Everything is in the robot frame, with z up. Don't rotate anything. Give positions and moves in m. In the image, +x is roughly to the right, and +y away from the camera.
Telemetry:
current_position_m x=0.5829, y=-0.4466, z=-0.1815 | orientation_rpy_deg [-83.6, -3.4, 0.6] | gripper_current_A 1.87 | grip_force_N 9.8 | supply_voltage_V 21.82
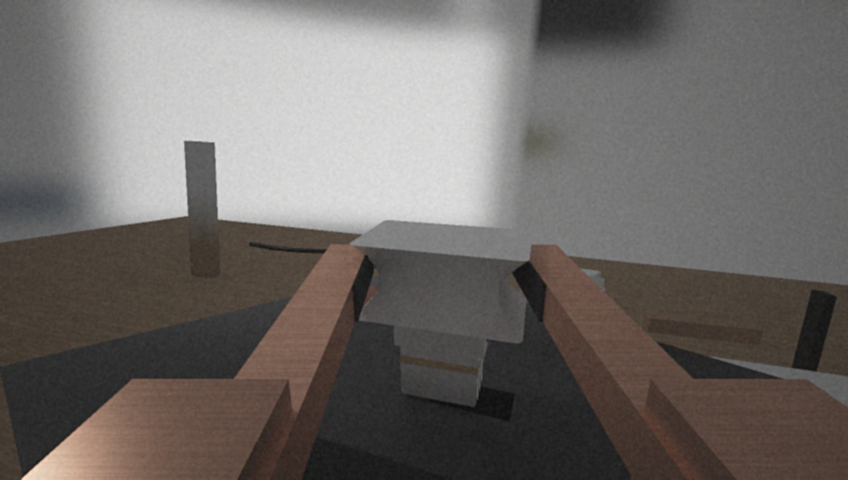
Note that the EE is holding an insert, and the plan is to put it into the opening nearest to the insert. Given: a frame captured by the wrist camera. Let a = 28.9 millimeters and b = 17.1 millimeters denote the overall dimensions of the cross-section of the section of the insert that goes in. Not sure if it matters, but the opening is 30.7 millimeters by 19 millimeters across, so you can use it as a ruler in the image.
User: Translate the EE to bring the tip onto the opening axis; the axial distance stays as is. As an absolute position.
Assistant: x=0.5945, y=-0.4500, z=-0.1815
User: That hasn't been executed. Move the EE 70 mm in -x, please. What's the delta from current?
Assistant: x=-0.0700, y=0.0000, z=0.0000
